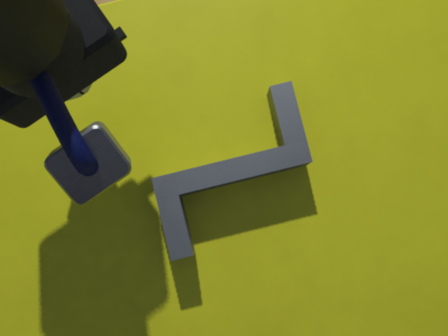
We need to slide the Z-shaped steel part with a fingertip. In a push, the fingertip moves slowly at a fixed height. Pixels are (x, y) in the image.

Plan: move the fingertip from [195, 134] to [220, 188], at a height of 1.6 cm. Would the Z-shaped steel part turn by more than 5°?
Yes

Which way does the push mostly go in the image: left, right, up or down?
down
